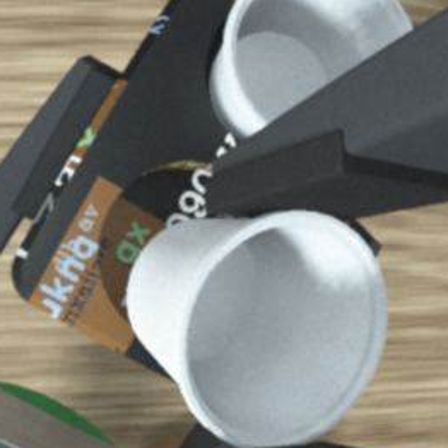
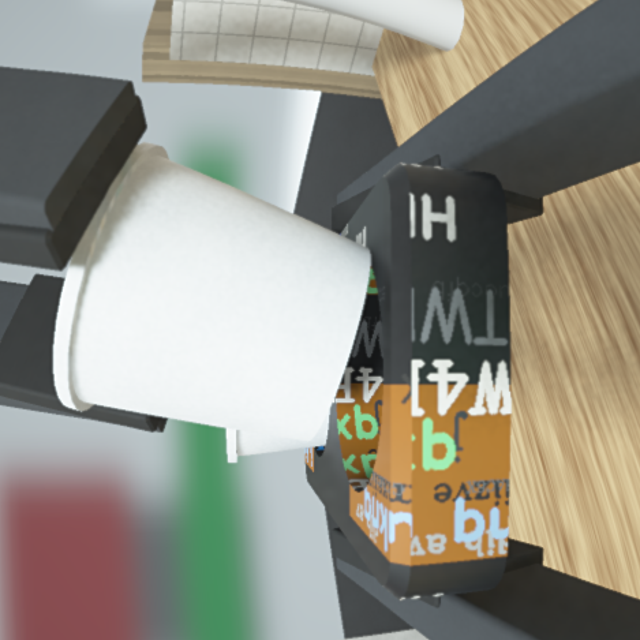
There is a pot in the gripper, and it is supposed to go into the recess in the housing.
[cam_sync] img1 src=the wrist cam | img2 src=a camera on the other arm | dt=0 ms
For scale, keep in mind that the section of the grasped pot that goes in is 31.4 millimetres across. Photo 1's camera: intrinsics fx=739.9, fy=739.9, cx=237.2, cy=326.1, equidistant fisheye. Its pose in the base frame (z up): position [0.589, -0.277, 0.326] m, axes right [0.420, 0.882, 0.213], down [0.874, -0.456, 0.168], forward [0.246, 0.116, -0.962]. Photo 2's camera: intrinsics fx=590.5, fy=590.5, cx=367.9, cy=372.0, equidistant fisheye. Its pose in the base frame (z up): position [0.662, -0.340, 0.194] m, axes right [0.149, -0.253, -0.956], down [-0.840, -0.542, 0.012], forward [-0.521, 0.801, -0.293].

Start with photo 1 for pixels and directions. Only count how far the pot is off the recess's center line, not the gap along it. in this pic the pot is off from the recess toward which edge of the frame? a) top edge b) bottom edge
b
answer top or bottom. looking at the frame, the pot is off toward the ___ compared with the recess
bottom
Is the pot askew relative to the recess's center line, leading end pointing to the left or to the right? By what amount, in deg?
14° left
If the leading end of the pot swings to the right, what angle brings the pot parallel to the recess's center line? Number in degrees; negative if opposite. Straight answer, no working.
+14
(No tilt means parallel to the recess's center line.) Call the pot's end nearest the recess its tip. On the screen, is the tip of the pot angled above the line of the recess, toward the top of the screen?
Yes
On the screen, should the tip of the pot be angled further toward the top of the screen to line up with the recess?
No
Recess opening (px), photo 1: (190, 253)
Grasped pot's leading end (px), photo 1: (196, 292)
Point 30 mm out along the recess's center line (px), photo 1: (225, 255)
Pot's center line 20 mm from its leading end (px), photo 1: (243, 313)
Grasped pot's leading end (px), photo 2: (335, 343)
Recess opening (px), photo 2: (354, 372)
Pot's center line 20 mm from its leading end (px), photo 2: (211, 306)
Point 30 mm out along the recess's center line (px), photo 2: (174, 371)
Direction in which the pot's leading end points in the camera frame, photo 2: [0.94, 0.28, 0.21]
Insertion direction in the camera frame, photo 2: [0.98, 0.00, 0.22]
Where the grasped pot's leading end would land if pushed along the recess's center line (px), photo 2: (363, 344)
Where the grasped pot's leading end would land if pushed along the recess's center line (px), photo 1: (192, 291)
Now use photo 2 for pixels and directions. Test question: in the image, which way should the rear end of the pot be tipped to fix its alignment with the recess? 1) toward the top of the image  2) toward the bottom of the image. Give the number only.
2
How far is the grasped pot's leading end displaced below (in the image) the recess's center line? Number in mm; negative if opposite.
-4.6
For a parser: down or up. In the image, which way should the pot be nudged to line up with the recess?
down
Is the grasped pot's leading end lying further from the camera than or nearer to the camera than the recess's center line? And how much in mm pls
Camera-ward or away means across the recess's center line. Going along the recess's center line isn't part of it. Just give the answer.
6.7 mm nearer
